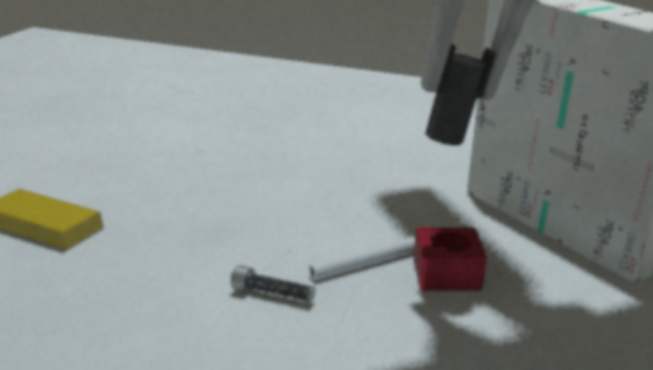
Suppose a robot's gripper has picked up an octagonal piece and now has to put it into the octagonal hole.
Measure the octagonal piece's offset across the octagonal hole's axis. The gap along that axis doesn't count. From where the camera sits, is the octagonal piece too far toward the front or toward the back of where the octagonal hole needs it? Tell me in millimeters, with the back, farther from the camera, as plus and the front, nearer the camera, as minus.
+1.9 mm

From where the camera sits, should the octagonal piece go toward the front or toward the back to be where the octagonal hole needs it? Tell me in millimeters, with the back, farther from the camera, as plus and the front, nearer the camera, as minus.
-1.9 mm

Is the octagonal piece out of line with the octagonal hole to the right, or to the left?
left

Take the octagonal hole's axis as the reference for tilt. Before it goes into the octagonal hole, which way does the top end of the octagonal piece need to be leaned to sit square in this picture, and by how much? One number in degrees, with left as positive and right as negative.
10°

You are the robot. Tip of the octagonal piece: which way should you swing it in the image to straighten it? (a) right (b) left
a

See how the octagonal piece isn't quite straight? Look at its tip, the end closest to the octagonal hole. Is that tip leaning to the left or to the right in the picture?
Left
